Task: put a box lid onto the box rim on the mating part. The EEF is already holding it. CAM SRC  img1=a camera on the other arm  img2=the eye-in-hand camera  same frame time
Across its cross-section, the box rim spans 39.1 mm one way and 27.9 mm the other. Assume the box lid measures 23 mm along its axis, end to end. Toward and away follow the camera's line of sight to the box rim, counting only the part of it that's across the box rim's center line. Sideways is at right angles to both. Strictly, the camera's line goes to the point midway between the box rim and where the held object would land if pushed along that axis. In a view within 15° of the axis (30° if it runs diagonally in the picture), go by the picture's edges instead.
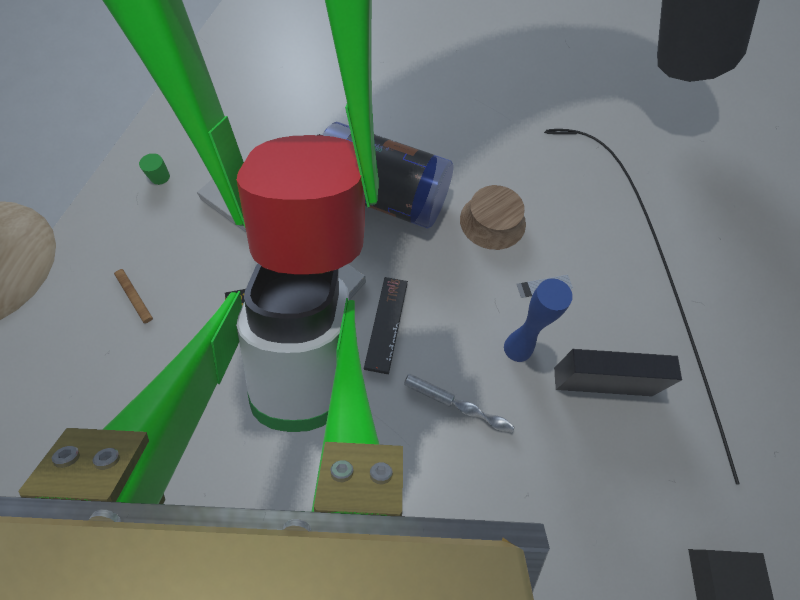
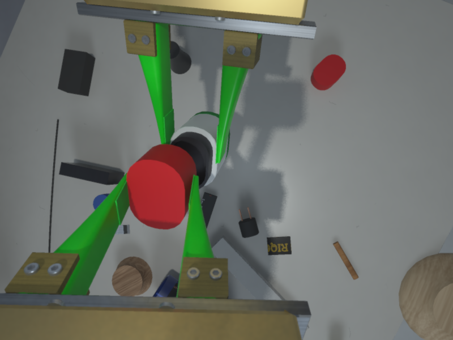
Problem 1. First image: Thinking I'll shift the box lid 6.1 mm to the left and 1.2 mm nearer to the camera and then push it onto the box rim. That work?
Not yet. Swing the box lid's tail end 2° to the right, pivoting on its leading end. Then make that move, and guide it straight on.

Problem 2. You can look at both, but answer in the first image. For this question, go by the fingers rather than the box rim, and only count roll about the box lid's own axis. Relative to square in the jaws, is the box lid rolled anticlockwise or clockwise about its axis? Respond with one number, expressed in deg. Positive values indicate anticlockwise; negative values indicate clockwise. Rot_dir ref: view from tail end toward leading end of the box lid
-1

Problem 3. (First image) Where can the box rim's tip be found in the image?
(293, 280)

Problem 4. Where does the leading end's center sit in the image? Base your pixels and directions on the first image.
(310, 233)

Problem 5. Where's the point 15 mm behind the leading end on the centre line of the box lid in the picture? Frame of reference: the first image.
(306, 189)

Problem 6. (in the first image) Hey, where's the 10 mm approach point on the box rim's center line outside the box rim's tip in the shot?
(291, 254)

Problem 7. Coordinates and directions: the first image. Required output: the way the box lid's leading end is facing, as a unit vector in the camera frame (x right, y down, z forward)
[-0.03, 0.79, 0.62]

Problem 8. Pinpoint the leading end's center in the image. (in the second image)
(170, 177)

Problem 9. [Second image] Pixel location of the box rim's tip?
(188, 164)

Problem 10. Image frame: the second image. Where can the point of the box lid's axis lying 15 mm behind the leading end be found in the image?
(161, 189)

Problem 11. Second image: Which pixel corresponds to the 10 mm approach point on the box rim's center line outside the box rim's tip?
(182, 171)

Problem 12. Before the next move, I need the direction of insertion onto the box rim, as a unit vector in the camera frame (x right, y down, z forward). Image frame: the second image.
[0.22, -0.44, 0.87]

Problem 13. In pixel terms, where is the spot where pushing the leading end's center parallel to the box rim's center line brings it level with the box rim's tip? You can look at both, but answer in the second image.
(180, 166)

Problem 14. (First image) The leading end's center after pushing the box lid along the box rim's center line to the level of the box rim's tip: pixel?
(312, 277)

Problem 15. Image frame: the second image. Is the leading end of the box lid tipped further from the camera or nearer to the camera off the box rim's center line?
further

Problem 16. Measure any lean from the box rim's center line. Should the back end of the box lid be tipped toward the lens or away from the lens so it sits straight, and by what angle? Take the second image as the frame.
Away from the lens, 2°
